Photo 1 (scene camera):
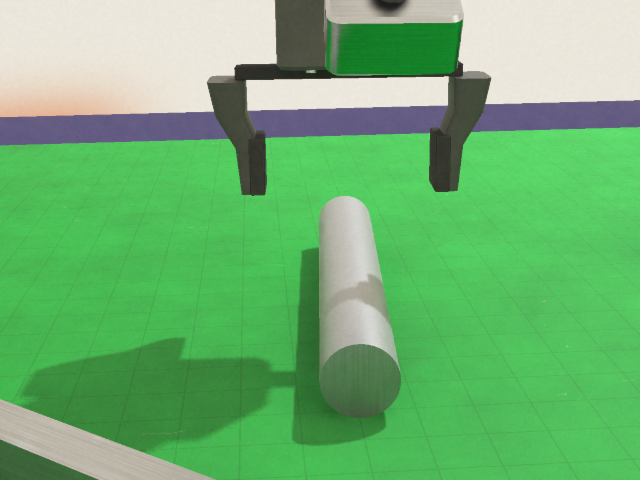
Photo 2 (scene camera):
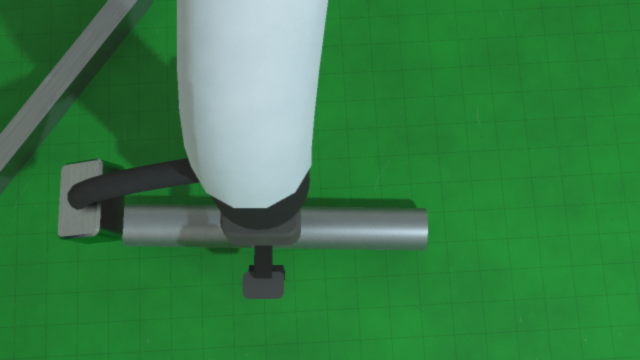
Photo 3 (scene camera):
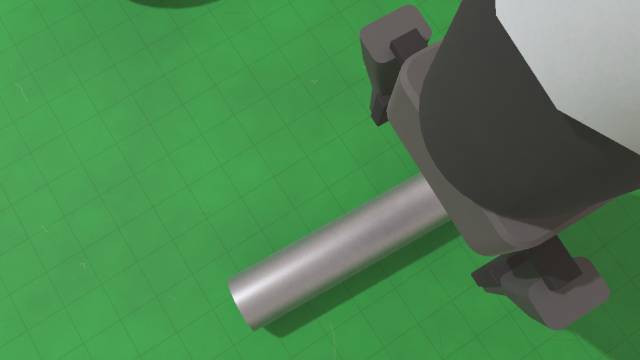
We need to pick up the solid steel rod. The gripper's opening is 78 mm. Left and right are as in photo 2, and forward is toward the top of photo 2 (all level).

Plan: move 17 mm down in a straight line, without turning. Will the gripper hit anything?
No.
